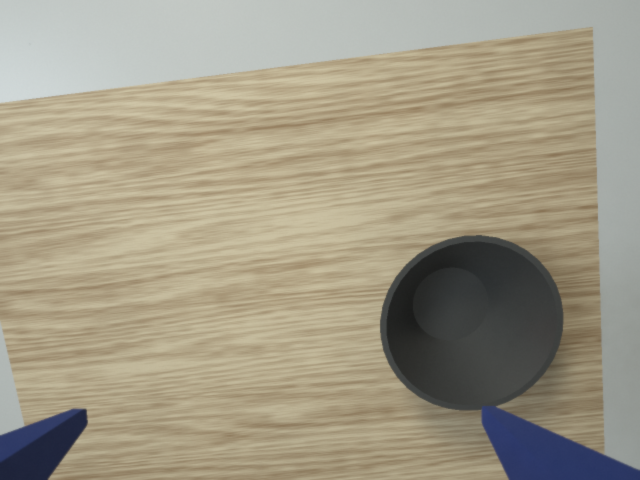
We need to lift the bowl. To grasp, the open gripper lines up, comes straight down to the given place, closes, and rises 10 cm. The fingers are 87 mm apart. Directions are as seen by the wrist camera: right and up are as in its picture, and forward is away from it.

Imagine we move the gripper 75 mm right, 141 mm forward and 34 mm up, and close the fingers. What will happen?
A finger hits the bowl on the way in.

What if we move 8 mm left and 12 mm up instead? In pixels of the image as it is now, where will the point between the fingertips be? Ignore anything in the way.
(248, 358)

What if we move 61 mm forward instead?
(297, 346)
